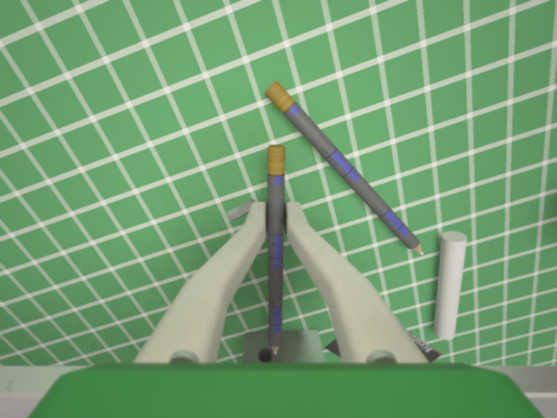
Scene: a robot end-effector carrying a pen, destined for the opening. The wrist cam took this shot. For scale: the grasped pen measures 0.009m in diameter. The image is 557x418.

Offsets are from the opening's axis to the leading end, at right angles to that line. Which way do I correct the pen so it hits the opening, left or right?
left

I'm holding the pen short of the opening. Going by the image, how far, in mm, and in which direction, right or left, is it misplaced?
6.8 mm, right
